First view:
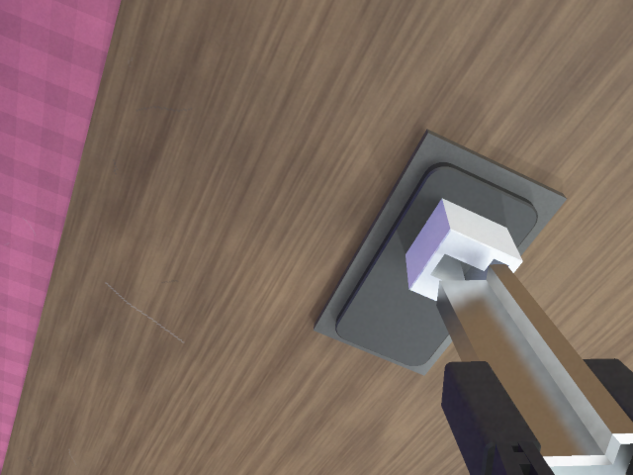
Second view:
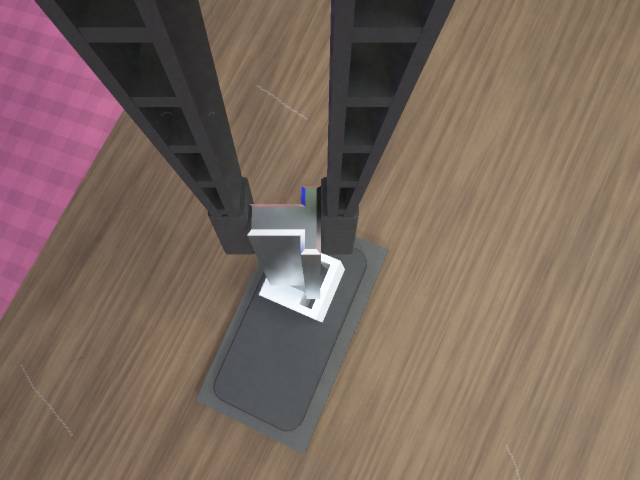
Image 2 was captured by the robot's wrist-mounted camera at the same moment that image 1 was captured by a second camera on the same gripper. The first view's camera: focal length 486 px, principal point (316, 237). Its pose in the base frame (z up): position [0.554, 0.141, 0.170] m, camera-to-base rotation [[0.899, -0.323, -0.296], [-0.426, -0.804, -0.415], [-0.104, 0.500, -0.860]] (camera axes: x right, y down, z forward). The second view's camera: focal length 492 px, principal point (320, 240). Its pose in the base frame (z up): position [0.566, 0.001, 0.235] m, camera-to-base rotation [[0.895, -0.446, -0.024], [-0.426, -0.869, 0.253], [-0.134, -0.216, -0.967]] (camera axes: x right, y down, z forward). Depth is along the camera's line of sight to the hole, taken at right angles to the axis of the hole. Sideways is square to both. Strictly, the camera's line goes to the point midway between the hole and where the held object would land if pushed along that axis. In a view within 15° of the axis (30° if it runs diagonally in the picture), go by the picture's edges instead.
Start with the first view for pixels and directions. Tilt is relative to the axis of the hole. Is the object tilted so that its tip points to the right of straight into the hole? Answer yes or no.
no
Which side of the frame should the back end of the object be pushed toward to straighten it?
Left
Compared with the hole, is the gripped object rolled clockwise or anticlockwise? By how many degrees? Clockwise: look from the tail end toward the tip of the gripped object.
24° anticlockwise
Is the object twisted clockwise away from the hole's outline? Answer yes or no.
No
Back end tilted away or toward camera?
toward
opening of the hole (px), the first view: (464, 276)
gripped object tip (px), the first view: (468, 290)
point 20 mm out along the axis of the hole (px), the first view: (475, 314)
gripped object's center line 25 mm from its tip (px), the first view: (497, 339)
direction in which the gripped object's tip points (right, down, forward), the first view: [-0.03, -0.43, 0.90]
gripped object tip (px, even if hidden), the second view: (295, 274)
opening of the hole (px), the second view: (299, 277)
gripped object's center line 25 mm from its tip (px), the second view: (292, 258)
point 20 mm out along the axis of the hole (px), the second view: (290, 270)
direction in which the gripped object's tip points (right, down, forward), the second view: [0.00, 0.30, 0.95]
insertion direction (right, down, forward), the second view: [0.13, 0.22, 0.97]
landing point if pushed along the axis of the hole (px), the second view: (299, 277)
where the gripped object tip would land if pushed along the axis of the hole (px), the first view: (464, 276)
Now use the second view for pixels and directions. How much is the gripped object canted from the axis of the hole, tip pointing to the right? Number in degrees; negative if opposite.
-8
